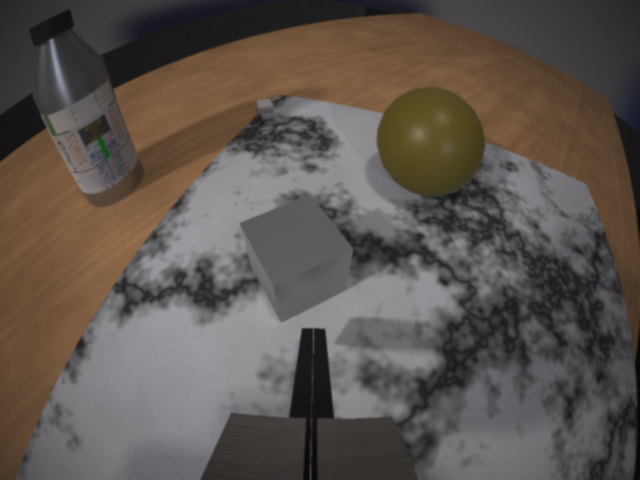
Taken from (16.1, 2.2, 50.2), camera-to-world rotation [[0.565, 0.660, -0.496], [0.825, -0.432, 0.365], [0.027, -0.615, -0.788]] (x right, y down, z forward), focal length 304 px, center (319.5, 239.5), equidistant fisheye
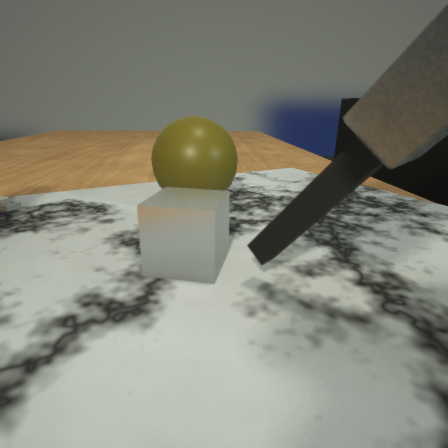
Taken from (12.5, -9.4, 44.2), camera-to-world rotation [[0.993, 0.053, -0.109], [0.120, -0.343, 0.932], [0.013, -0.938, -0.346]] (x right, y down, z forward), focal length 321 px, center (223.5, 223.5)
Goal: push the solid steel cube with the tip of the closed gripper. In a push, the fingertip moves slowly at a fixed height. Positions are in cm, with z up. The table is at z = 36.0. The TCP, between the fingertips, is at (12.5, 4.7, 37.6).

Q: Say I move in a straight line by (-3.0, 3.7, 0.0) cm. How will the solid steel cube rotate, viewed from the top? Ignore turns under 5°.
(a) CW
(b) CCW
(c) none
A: b
